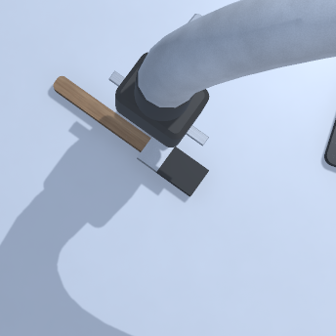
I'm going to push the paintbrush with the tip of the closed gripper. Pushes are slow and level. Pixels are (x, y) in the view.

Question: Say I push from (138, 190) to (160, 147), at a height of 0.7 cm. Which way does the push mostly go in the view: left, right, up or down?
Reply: up

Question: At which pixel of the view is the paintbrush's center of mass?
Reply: (137, 139)

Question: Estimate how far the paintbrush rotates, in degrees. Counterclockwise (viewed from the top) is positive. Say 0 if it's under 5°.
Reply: 15
